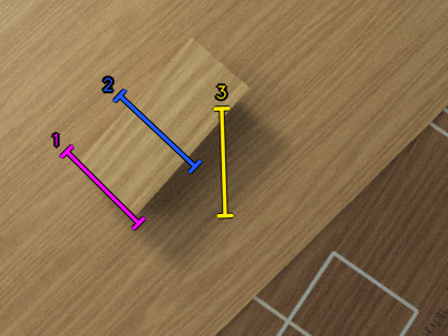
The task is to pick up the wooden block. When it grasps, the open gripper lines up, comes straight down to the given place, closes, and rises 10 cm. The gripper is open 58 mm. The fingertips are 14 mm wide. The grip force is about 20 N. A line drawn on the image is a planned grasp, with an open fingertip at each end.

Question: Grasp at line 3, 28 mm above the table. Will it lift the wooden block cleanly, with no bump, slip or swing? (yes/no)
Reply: no
